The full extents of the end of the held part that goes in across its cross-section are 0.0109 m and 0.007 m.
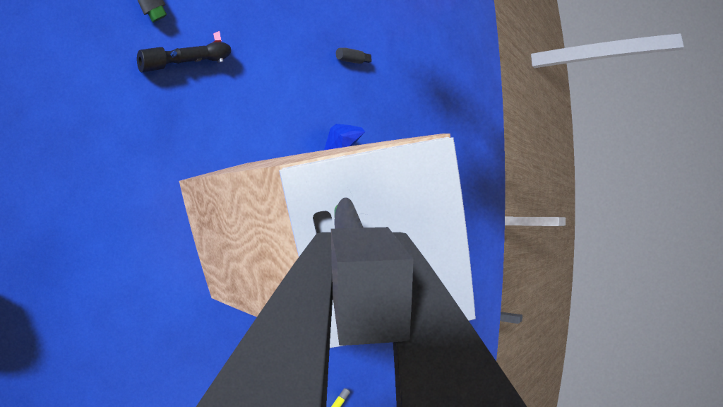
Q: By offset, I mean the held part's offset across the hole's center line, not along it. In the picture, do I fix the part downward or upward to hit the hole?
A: Fix it downward in the picture.
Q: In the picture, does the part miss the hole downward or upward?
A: It misses upward in the picture.
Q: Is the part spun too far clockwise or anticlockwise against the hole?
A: clockwise
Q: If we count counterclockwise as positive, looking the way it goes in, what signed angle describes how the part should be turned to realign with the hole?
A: 11°
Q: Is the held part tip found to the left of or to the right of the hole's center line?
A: Right
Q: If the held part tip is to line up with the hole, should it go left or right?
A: Left
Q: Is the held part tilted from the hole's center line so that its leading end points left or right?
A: Left
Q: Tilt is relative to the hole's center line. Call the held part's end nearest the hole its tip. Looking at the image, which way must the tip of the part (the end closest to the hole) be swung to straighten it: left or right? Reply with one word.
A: right
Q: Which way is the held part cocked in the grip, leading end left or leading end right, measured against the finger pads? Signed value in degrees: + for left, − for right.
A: 7
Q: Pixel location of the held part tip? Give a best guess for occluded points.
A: (344, 218)
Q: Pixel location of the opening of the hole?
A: (323, 225)
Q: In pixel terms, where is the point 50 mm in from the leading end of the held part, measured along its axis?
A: (360, 263)
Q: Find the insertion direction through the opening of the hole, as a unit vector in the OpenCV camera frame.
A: [-0.03, -0.19, 0.98]
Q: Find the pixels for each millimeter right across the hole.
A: 2.4
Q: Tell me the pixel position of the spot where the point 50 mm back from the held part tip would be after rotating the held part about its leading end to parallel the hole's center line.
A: (341, 265)
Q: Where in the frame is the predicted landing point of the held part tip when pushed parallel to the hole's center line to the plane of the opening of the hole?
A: (344, 208)
